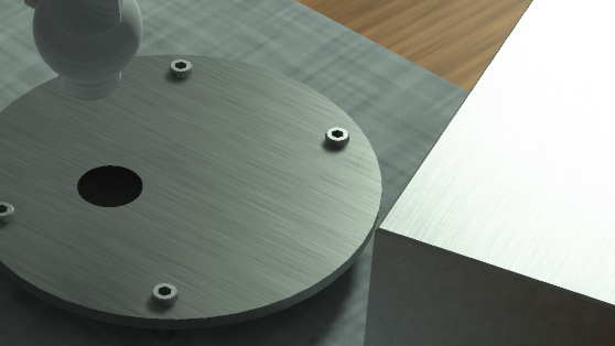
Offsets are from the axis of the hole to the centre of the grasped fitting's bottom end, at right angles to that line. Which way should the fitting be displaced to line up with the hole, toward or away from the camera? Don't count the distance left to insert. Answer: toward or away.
toward

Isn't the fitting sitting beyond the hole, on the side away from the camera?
Yes

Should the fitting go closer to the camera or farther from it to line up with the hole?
Closer

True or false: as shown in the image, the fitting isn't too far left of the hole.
False

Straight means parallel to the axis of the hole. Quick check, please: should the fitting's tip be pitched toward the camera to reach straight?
Yes

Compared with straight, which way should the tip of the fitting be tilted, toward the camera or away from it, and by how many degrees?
Toward the camera, 24°

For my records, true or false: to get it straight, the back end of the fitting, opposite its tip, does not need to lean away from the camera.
False
